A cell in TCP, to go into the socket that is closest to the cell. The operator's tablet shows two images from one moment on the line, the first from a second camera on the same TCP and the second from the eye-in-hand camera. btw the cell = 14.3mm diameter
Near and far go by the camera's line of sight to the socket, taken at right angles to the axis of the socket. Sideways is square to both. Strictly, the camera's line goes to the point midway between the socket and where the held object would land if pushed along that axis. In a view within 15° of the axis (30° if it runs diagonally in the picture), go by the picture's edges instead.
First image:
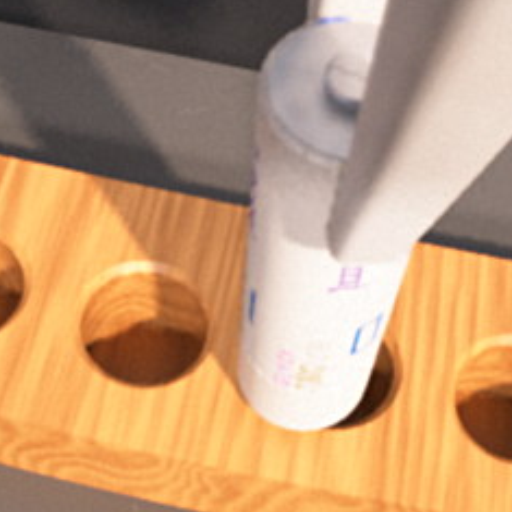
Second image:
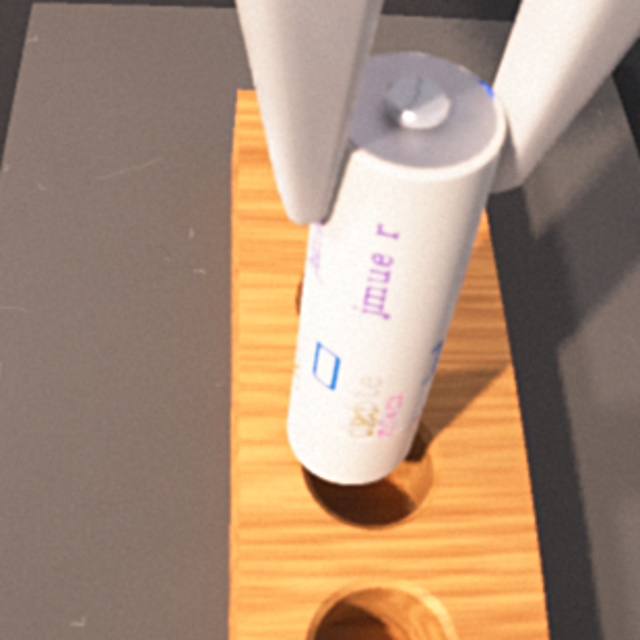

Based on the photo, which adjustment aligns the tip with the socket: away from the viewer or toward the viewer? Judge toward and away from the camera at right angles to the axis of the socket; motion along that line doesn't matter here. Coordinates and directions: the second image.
toward

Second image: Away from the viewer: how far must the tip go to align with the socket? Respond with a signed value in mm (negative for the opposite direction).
-2.1

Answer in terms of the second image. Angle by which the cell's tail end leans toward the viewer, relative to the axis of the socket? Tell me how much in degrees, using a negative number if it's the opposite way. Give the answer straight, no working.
-2

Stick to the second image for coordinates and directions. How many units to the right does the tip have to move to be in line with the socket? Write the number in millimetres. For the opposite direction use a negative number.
3.9

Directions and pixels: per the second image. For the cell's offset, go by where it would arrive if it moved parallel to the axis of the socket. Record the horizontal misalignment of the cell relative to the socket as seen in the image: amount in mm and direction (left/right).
3.9 mm left

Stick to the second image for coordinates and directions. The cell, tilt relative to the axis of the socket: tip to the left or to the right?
right

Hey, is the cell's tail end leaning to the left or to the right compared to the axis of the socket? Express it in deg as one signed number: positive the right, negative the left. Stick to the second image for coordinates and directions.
-4
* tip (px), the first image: [301, 370]
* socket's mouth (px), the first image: [332, 363]
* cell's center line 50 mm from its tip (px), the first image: [357, 86]
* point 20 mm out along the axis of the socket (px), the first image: [368, 273]
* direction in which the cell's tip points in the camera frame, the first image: [0.07, 0.60, 0.80]
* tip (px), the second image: [350, 429]
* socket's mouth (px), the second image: [372, 463]
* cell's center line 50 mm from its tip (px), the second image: [415, 108]
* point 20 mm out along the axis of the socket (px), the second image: [408, 382]
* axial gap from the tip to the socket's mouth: 1.9 mm
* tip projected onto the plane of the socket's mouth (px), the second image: [347, 436]
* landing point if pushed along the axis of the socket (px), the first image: [299, 378]

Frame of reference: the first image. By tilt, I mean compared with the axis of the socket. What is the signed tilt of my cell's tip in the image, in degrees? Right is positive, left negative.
3°

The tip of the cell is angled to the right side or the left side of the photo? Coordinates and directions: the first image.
It is angled to the right side.
